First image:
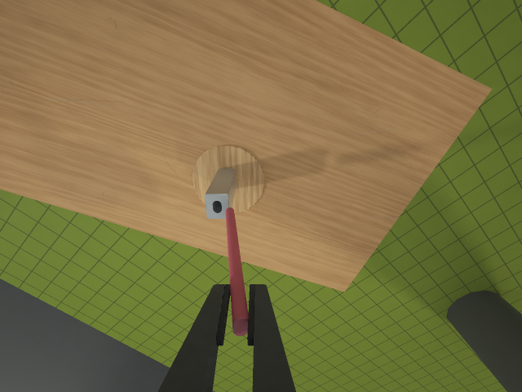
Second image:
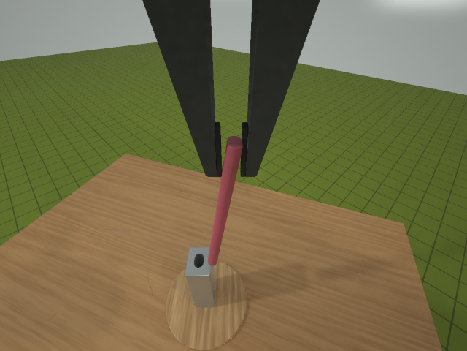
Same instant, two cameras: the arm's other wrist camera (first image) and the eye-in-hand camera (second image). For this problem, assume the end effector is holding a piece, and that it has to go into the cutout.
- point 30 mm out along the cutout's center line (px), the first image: [209, 229]
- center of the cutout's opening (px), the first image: [217, 206]
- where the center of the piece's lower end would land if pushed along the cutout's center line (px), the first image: [230, 209]
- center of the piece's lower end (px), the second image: [212, 259]
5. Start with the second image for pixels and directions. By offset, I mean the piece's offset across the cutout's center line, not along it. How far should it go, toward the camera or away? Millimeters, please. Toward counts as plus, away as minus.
-4.3 mm
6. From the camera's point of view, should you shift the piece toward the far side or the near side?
The far side
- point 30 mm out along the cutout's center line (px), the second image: [193, 234]
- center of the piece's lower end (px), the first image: [230, 213]
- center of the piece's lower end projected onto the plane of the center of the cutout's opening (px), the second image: [213, 263]
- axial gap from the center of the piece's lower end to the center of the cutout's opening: 5.8 mm
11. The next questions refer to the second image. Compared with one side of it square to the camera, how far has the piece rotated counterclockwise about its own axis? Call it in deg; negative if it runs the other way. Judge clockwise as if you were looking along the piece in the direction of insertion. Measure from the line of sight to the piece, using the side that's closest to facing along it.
6
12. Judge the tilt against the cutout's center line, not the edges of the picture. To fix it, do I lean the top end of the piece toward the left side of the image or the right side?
Left side
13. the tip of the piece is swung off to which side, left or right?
left
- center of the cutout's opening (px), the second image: [199, 260]
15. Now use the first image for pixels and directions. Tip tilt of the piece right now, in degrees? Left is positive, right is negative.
+8°
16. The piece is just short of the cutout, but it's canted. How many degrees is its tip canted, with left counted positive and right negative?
+8°
